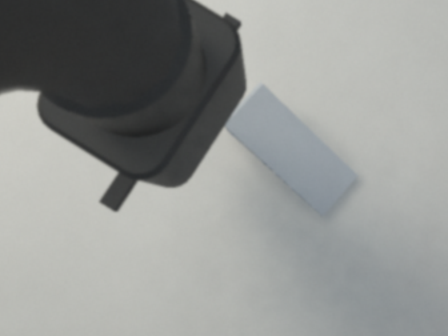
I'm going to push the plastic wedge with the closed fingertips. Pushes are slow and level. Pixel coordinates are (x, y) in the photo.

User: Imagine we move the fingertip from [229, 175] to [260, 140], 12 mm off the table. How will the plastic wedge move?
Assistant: It slides, and turns clockwise by about 20° (seen from above).
